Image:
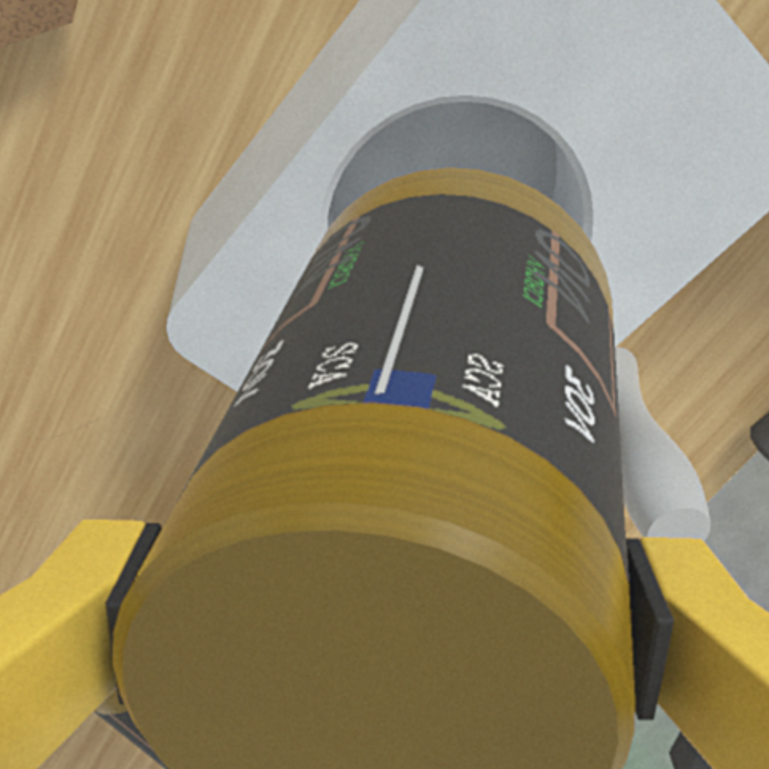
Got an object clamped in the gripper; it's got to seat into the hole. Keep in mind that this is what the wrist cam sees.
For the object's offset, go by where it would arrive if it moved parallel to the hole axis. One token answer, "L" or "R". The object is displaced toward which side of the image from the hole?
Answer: L
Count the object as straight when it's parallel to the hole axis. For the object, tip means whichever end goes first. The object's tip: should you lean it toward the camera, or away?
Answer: toward
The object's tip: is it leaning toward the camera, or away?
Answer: away
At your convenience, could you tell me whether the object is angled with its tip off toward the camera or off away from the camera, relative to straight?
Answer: Away
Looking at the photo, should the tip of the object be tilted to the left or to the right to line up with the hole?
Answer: To the left.
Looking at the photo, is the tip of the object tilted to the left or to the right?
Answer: To the right.
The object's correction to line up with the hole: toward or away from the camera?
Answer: Away
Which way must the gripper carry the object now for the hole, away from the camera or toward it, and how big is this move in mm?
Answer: Away from the camera, 7.1 mm.
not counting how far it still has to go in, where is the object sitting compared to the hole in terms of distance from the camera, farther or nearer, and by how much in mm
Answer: nearer, 7.1 mm
